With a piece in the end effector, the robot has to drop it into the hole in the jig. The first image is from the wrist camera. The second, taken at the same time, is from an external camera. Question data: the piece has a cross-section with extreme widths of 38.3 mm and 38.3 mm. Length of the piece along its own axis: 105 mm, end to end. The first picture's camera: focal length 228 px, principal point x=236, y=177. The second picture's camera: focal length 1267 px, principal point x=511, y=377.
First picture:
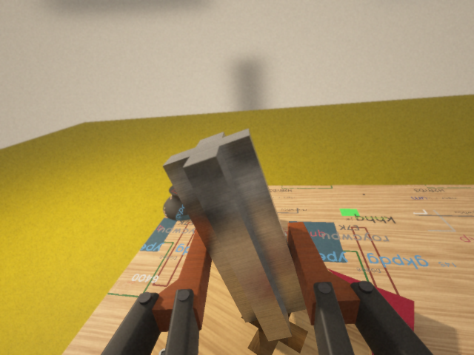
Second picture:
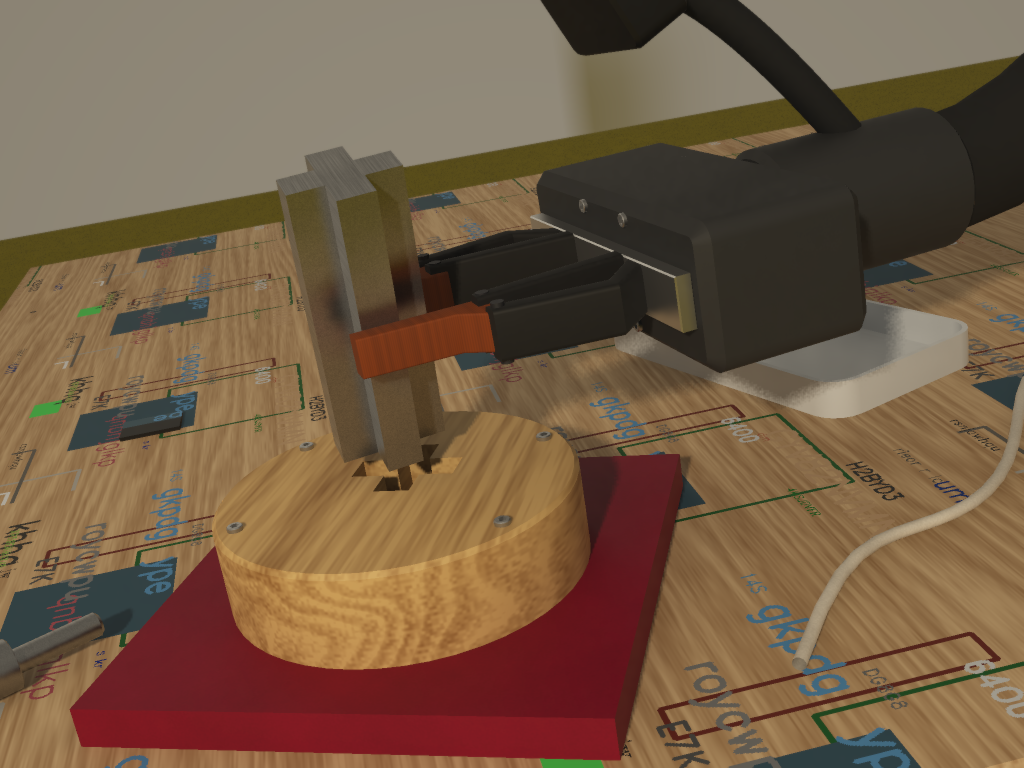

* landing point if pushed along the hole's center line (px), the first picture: x=275, y=318

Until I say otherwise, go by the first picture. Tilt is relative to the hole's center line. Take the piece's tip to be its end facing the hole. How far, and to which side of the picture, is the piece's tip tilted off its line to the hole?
14.4° to the right

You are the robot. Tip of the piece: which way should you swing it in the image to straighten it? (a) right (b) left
b
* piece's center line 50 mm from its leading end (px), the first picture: x=248, y=243
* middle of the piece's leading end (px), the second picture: x=390, y=437

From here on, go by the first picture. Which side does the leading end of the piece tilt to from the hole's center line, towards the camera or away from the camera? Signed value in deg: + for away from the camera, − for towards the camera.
-1.4
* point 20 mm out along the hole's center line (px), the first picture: x=272, y=303

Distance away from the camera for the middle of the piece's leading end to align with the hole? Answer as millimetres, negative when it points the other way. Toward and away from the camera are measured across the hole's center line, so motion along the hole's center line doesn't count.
-3.8
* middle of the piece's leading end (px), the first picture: x=275, y=305
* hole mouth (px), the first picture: x=273, y=324
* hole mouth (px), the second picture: x=407, y=466
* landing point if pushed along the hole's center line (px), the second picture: x=395, y=467
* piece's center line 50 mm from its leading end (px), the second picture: x=367, y=320
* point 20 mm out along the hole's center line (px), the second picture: x=397, y=416
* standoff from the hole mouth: 12.3 mm

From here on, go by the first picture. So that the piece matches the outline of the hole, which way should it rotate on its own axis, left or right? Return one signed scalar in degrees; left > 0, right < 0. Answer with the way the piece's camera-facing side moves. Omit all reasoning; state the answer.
33.7

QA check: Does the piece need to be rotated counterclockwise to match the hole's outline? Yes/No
No
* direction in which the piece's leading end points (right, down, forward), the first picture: [0.34, 0.86, 0.37]
